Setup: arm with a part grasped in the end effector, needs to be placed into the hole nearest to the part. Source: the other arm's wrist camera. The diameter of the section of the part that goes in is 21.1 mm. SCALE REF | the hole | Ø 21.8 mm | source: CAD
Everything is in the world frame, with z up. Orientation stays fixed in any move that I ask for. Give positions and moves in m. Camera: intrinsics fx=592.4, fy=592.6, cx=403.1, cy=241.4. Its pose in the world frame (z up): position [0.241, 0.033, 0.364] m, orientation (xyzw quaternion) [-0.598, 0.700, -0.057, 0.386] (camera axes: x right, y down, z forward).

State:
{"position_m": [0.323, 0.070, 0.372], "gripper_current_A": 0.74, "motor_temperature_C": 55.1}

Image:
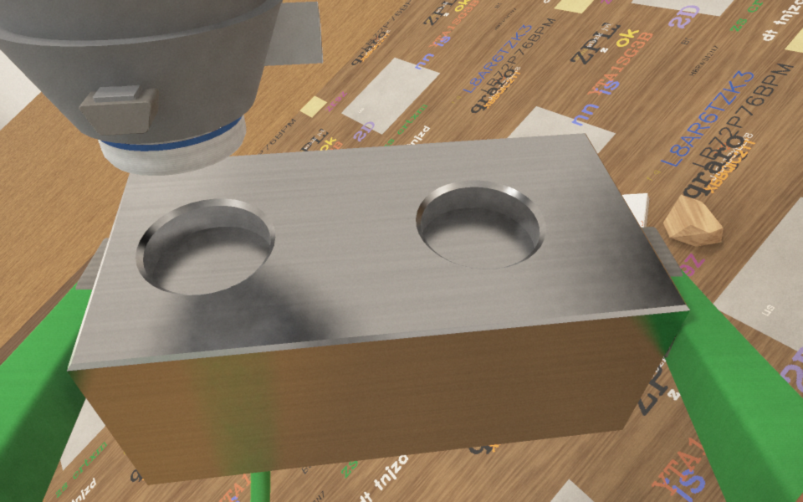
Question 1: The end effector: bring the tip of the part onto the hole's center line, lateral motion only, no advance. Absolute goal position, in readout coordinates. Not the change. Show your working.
Now at [0.323, 0.070, 0.372]
Move by [-0.002, -0.001, 0.000]
x: 0.323 - 0.002 = 0.321
y: 0.070 - 0.001 = 0.069
z: 0.372 + 0.000 = 0.372
Answer: [0.321, 0.069, 0.372]

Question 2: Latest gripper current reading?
0.74 A
